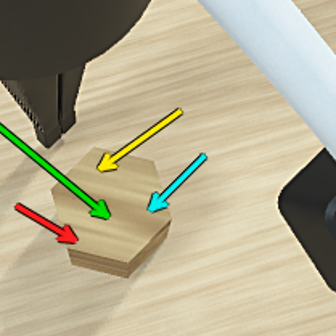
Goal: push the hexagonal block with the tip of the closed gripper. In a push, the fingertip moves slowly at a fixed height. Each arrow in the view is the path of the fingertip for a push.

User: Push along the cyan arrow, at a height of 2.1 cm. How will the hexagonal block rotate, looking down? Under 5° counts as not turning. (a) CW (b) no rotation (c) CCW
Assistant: a
